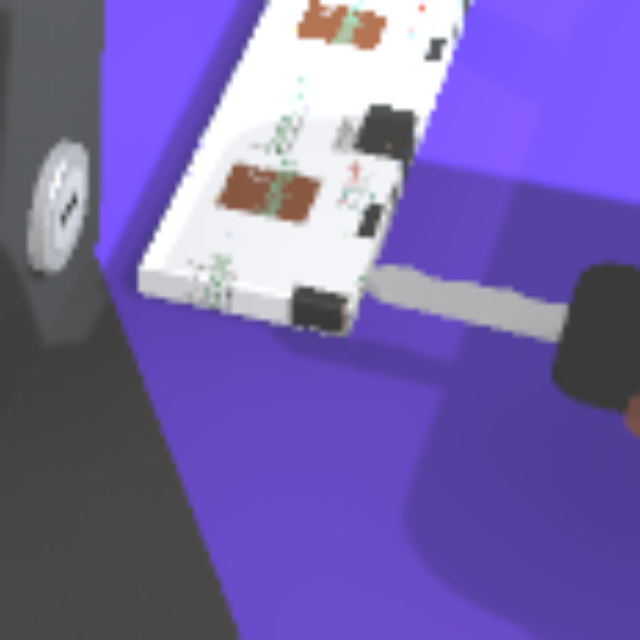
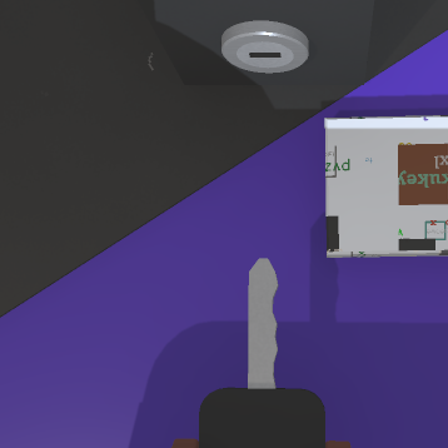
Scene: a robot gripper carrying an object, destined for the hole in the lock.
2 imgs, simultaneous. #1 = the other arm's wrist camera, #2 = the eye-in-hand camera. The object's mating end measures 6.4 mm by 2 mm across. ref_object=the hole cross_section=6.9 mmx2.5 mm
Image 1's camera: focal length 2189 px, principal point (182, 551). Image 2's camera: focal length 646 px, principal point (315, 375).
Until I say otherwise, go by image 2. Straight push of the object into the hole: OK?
Yes. It's lined up and straight, so slide it straight in.
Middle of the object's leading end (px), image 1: (364, 277)
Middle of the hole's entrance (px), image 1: (68, 209)
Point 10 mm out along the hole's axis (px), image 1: (134, 225)
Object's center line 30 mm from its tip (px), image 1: (574, 325)
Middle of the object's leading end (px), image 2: (263, 259)
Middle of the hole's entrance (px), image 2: (265, 55)
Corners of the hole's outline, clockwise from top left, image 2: (248, 52), (280, 52), (281, 57), (250, 57)
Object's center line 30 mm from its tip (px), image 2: (262, 394)
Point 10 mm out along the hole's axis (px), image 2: (264, 101)
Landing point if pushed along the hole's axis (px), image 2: (265, 54)
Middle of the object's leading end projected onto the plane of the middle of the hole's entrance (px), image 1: (68, 208)
